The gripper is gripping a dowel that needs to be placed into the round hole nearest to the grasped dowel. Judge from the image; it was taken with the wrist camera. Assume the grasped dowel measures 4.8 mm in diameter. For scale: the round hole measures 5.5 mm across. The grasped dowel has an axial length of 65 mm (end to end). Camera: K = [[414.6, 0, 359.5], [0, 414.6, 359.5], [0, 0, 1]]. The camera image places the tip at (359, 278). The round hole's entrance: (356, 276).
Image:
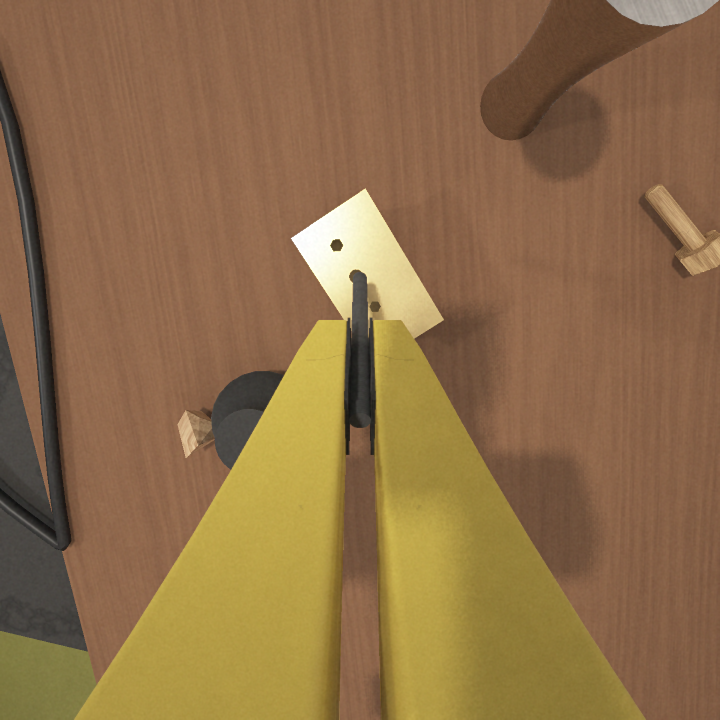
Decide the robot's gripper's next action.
Swing the dowel's back end 28 deg up in the image, pivoting on its tip. Shift the dowel 1 mm left and 1 mm up in the image. Then slide it straight in.

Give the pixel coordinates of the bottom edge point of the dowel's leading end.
(359, 284)

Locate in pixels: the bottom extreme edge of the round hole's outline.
(356, 283)

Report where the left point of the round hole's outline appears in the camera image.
(349, 276)

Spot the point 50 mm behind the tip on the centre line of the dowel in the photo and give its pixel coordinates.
(359, 375)

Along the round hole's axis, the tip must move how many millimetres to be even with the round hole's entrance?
Can't tell exactly from nearly end-on: probably 6 to 24 mm. A side view would help.

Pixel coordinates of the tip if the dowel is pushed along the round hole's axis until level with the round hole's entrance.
(359, 278)

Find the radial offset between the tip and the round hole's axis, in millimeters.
1 mm
